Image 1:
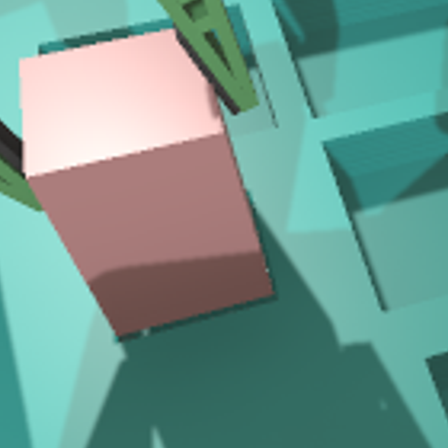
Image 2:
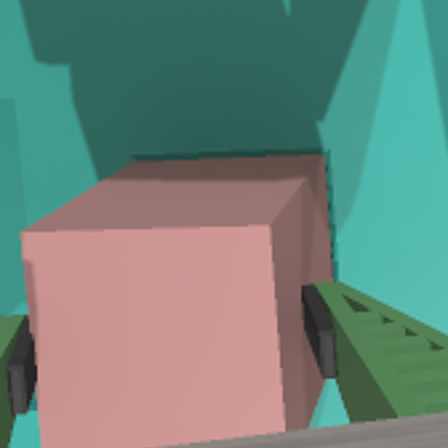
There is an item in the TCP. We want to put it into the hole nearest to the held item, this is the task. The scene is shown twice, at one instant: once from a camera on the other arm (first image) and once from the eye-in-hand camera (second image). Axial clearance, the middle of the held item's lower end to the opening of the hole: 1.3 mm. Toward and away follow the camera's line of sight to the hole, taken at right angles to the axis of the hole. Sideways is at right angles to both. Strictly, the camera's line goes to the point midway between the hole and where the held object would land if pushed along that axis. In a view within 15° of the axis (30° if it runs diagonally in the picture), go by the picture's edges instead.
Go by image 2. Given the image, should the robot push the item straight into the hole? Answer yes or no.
Yes. It's lined up and straight, so push it straight in.

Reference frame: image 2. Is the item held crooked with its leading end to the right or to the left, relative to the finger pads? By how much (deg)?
right, 16.7°
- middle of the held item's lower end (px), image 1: (185, 258)
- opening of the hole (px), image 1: (187, 261)
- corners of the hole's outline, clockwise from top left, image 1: (104, 228), (247, 193), (275, 297), (118, 340)
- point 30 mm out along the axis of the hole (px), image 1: (148, 169)
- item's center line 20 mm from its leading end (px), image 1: (160, 198)
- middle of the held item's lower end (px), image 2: (234, 254)
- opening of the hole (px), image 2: (235, 252)
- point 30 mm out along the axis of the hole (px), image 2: (191, 307)
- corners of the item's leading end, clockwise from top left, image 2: (132, 161), (324, 154), (337, 347), (149, 349)
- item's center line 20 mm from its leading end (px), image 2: (206, 289)
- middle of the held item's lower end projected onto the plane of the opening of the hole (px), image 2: (236, 252)
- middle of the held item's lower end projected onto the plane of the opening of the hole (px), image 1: (187, 261)
